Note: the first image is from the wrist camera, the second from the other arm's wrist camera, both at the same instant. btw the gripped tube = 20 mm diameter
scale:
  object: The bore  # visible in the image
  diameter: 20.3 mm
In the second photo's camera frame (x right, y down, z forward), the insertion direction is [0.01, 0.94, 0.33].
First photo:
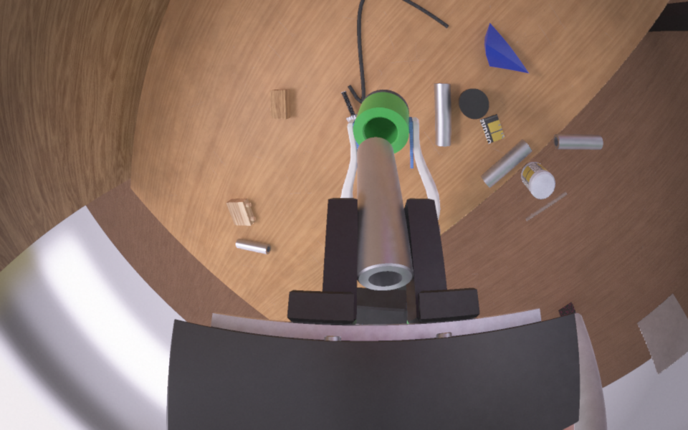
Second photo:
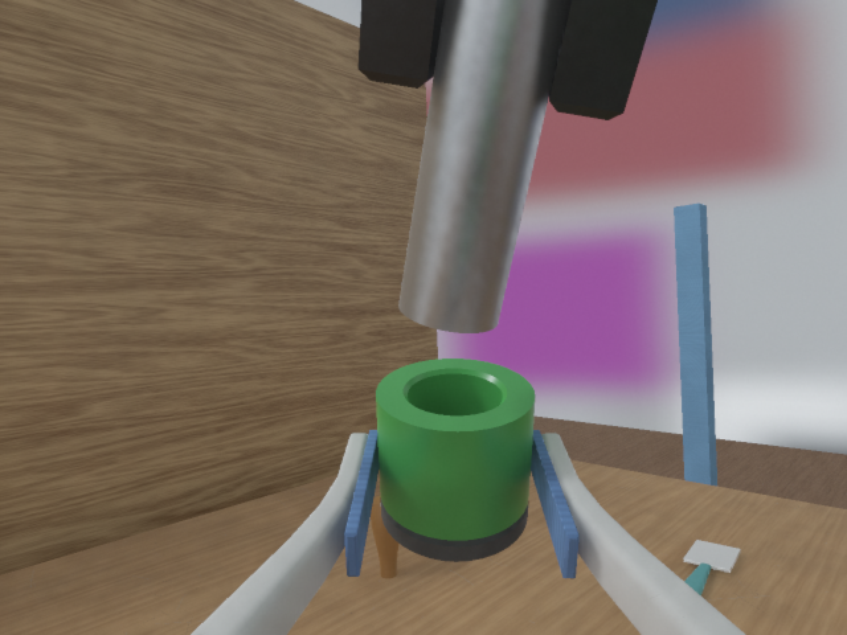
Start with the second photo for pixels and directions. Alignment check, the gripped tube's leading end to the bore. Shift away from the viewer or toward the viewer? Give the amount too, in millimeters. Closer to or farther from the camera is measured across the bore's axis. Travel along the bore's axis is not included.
2.2 mm away

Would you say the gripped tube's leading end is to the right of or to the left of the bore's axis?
Left

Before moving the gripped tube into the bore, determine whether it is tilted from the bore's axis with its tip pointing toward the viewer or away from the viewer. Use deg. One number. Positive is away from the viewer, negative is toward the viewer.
1.2

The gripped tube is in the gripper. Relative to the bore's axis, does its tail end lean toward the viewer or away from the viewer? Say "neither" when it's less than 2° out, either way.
neither

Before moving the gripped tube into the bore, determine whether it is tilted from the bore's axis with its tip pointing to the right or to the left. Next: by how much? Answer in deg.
9.8° left

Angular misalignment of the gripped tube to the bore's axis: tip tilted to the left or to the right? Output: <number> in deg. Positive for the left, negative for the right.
9.8
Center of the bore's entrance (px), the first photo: (380, 132)
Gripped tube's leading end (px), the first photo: (375, 152)
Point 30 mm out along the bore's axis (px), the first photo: (375, 162)
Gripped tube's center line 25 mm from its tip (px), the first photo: (378, 183)
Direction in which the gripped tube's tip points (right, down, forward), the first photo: [0.03, -0.75, 0.66]
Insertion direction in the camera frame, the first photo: [0.20, -0.74, 0.64]
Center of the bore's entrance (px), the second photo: (454, 390)
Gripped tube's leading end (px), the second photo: (448, 312)
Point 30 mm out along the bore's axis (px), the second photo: (456, 251)
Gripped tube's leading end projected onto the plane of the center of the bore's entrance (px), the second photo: (448, 394)
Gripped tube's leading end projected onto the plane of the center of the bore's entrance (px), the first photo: (378, 136)

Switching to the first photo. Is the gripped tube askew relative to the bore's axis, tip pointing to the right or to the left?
Left

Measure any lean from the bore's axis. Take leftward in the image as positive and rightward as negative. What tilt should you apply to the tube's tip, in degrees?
-9.8°
